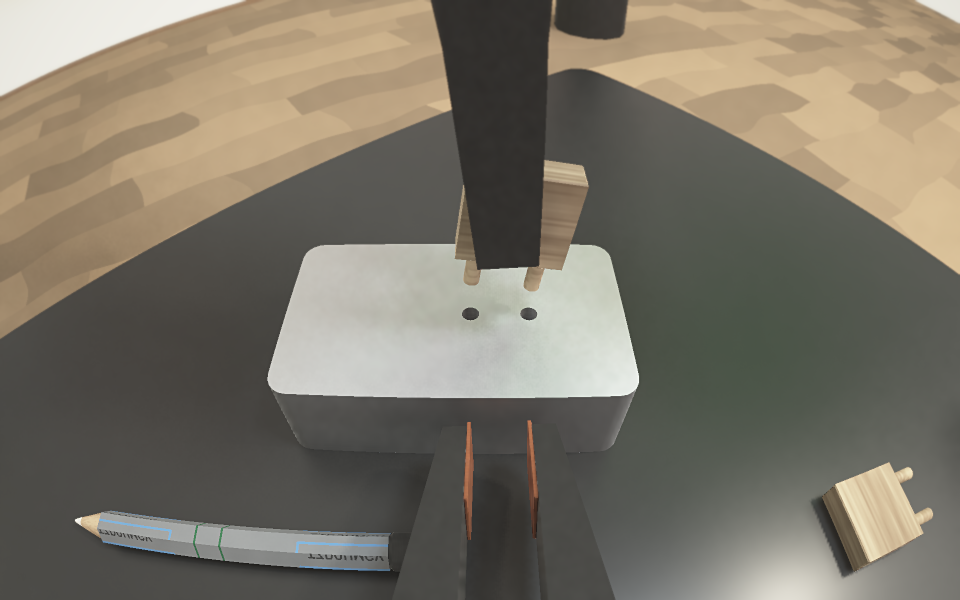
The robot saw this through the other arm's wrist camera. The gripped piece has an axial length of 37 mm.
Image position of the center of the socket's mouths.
(499,313)
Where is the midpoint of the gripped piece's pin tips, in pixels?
(500,284)
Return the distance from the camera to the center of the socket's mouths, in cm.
15.2 cm
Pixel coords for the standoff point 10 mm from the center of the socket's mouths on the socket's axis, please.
(500,288)
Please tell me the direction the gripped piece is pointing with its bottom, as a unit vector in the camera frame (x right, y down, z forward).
[-0.14, 0.69, 0.71]
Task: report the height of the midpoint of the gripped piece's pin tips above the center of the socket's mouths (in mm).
10.0
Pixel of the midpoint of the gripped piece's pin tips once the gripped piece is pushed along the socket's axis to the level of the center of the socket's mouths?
(499,309)
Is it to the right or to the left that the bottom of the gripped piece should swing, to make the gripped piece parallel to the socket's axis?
right
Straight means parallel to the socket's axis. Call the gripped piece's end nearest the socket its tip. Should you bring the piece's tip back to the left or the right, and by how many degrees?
The right, 8°
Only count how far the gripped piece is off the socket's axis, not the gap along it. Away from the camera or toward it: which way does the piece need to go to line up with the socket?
toward
